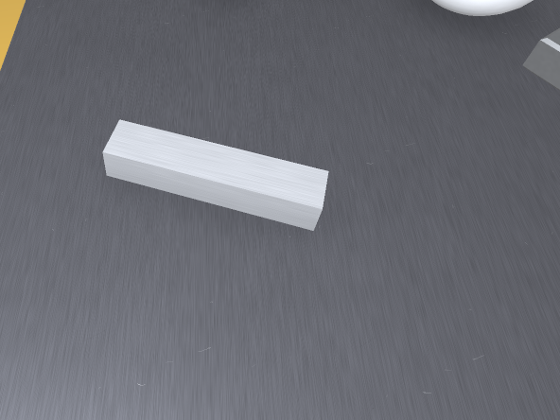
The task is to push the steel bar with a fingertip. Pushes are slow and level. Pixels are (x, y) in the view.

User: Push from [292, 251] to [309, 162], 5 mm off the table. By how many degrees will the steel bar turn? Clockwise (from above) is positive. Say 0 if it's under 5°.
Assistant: -34
